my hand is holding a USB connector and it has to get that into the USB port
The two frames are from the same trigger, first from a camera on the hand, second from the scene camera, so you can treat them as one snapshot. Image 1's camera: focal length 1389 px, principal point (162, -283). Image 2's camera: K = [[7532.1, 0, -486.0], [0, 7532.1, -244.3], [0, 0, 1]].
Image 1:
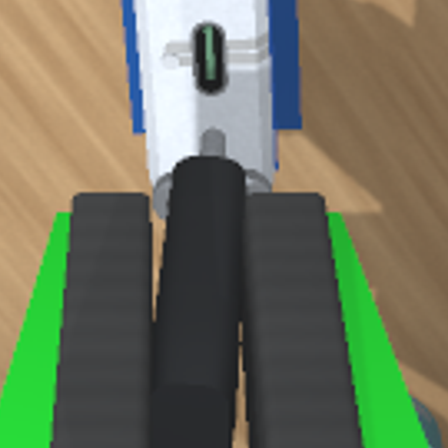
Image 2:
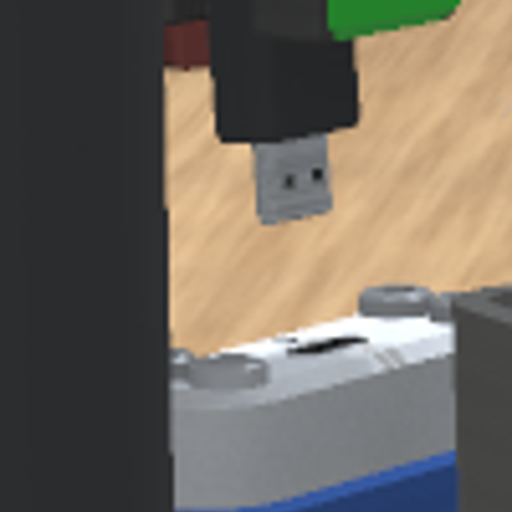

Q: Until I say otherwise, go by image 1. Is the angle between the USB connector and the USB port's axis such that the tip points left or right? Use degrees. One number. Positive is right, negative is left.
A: 3
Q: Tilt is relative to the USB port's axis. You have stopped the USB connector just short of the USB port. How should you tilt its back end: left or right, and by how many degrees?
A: Right, 3°
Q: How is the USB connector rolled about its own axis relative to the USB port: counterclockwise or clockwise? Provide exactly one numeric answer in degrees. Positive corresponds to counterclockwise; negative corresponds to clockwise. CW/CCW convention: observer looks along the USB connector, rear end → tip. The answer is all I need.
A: -4
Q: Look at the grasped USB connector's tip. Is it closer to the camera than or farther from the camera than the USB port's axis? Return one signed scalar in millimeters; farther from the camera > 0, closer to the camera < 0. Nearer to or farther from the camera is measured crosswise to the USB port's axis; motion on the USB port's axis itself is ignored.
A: 4
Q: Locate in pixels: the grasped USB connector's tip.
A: (213, 160)
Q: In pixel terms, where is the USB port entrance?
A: (209, 59)
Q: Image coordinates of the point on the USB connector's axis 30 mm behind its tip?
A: (192, 402)
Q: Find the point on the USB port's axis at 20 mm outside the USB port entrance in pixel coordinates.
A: (208, 184)
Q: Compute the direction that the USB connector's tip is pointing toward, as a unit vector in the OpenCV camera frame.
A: [0.09, -0.37, 0.93]
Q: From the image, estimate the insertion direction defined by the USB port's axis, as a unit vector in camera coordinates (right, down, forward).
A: [0.04, -0.37, 0.93]
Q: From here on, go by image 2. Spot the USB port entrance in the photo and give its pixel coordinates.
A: (326, 346)
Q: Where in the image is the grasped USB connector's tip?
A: (295, 217)
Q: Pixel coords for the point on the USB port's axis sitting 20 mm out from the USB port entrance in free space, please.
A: (318, 109)
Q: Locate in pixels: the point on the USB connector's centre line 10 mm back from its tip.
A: (286, 98)
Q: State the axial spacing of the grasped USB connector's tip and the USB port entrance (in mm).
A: 11 mm
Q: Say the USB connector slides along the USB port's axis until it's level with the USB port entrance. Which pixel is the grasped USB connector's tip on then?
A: (300, 354)
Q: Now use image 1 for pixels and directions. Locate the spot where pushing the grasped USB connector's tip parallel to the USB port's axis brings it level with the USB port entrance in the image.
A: (213, 90)
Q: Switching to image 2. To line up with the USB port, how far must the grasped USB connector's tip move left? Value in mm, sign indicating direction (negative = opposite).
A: -2
